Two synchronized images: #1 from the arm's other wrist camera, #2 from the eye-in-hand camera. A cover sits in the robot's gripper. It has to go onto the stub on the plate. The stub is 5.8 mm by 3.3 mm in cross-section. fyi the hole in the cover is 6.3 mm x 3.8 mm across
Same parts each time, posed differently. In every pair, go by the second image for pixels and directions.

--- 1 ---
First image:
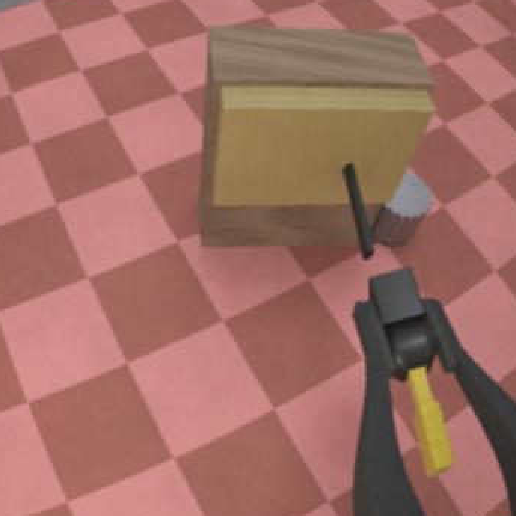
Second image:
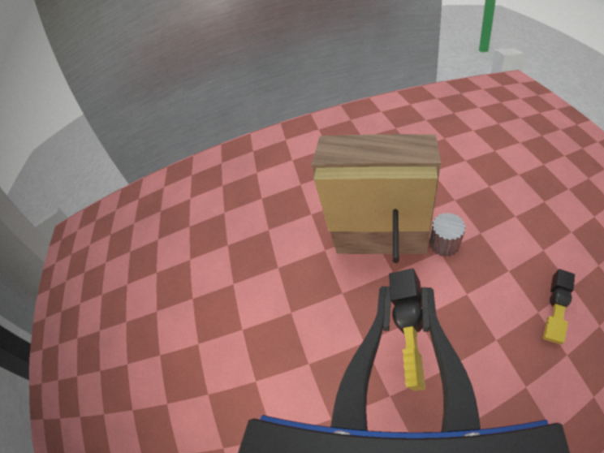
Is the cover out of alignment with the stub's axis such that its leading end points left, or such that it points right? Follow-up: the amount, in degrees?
4° left
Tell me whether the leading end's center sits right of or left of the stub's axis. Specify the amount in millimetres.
4.2 mm right
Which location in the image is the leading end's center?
(404, 277)
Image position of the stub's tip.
(395, 260)

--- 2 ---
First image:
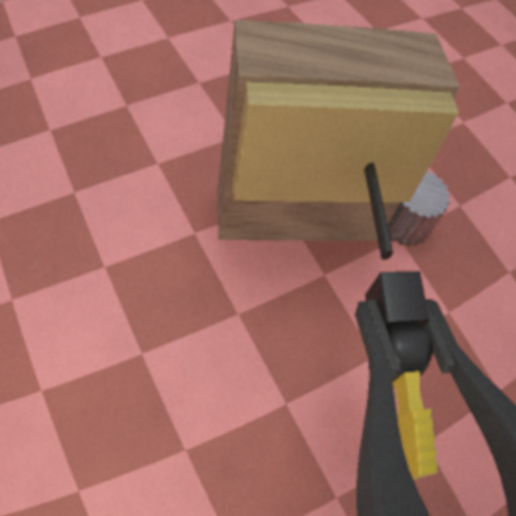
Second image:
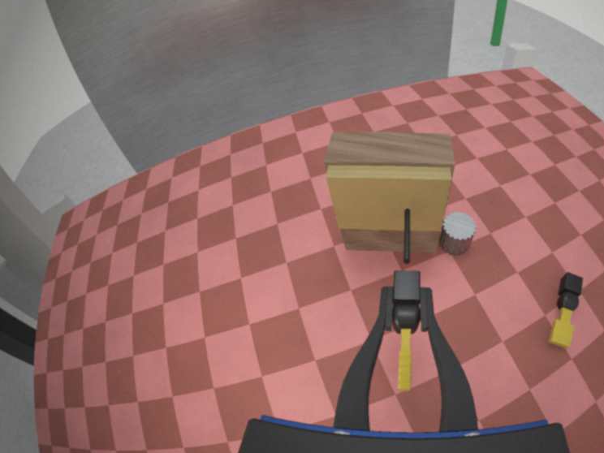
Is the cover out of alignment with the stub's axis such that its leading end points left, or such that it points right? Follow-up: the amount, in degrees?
0°
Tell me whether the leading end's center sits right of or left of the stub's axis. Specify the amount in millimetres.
0.0 mm
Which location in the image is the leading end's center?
(406, 276)
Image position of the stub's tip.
(406, 261)

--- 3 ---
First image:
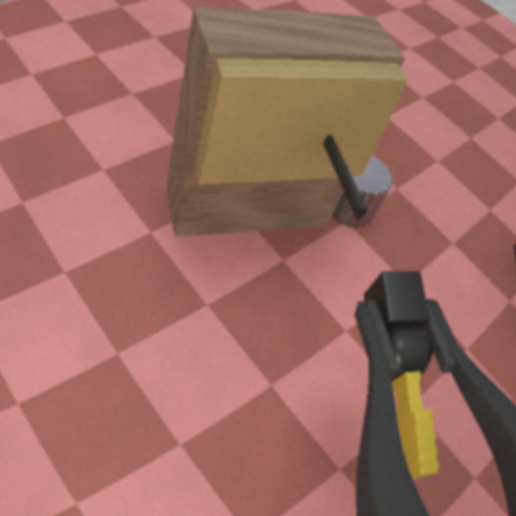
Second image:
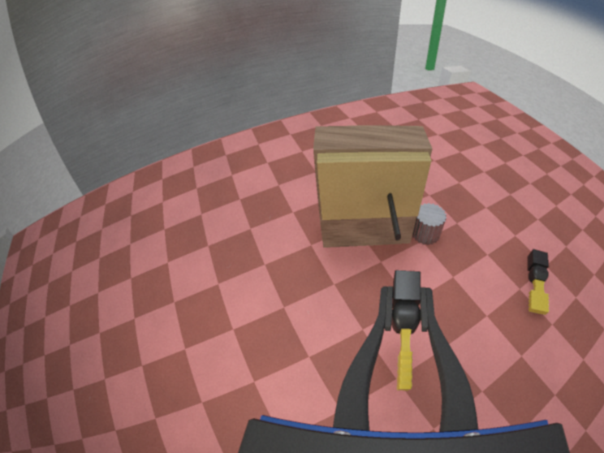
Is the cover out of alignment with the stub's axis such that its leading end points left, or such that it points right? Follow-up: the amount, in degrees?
11° right
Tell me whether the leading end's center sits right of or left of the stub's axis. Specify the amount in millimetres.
0.2 mm right
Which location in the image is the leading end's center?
(406, 276)
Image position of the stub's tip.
(398, 237)

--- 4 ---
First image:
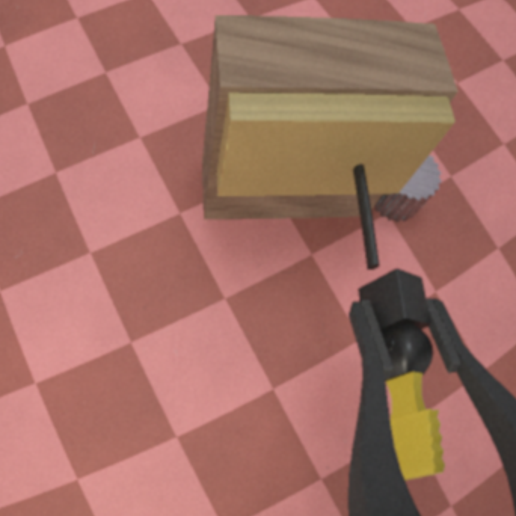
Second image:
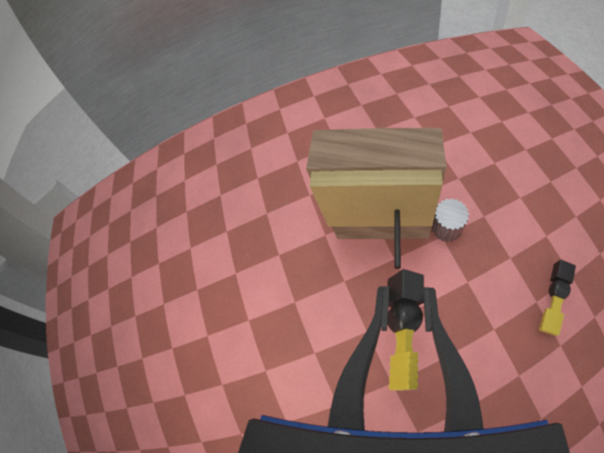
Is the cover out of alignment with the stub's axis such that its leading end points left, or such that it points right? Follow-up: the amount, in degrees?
2° right
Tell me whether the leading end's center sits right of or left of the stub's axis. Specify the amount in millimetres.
3.7 mm right
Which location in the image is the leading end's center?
(405, 276)
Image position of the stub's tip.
(397, 267)
